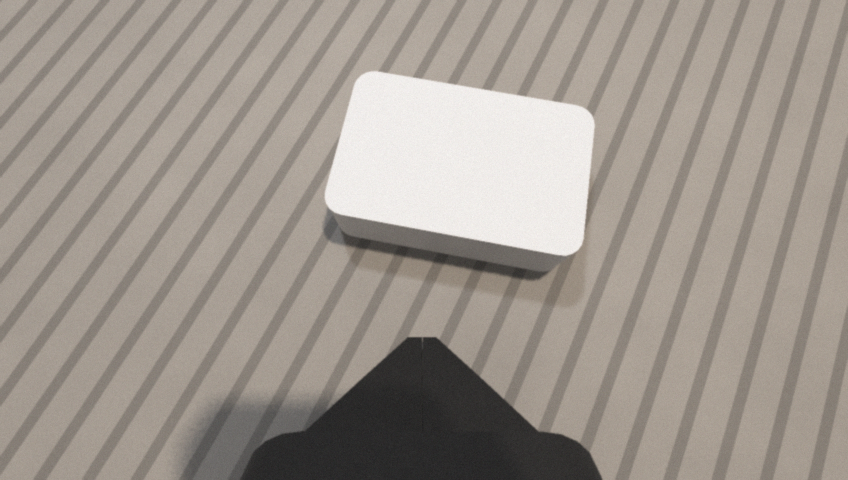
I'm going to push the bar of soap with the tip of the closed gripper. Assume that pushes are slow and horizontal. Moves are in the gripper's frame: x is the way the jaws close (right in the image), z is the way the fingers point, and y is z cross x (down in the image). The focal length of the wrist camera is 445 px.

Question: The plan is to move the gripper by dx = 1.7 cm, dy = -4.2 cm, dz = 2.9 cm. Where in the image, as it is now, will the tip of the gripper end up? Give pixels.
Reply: (467, 204)

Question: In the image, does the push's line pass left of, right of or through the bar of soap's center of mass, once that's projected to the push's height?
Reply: Right of it

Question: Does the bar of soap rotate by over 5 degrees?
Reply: Yes.
